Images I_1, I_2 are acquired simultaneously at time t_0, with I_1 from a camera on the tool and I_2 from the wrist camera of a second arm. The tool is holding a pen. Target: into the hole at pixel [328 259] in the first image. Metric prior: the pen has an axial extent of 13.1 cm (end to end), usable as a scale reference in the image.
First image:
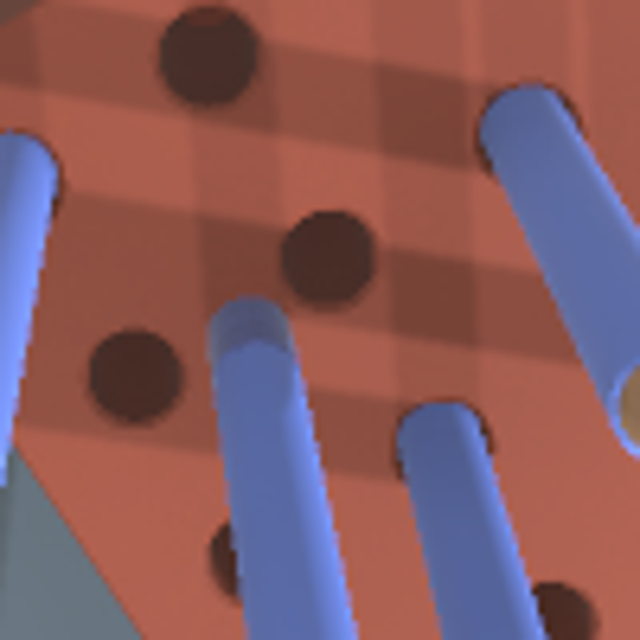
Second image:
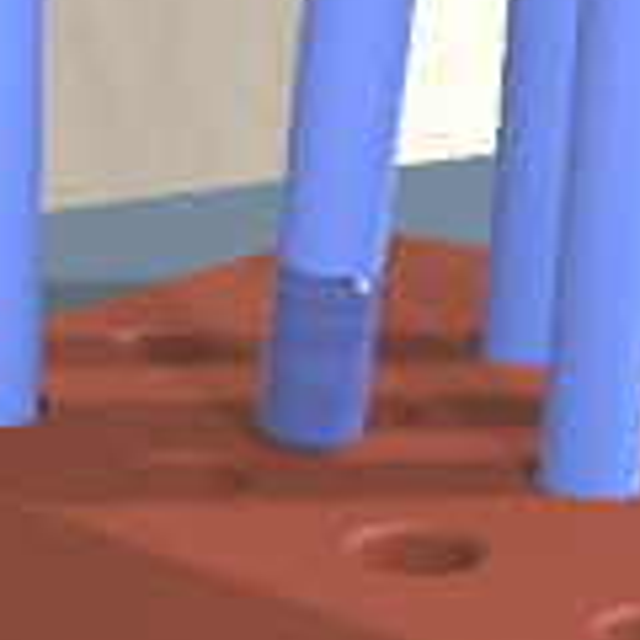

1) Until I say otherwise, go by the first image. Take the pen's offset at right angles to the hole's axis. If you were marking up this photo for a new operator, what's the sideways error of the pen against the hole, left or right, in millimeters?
Left, 7 mm
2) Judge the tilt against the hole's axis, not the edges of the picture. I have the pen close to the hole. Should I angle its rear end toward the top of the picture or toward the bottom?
Top
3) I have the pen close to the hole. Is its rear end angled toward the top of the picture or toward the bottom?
Bottom
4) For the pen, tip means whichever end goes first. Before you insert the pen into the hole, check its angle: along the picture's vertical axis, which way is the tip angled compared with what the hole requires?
Up
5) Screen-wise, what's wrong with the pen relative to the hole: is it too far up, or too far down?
It's too far down on the screen.
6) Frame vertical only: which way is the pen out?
Toward the bottom
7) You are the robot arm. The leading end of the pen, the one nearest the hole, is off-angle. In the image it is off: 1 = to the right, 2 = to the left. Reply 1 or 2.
2
